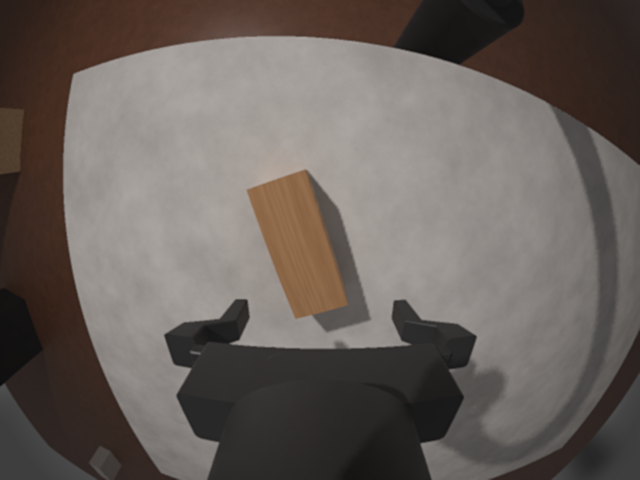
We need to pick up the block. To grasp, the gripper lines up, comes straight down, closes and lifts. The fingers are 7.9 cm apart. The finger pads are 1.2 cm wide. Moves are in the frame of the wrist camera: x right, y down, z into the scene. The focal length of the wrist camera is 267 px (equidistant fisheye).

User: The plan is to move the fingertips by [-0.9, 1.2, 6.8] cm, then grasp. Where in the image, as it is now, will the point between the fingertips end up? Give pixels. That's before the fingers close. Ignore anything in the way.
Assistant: [309, 303]

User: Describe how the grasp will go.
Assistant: A finger catches its edge, and pushes it aside.

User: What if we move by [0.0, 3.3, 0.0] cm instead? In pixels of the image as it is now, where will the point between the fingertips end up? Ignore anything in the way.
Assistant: [320, 366]

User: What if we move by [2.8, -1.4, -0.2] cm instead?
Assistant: [373, 285]
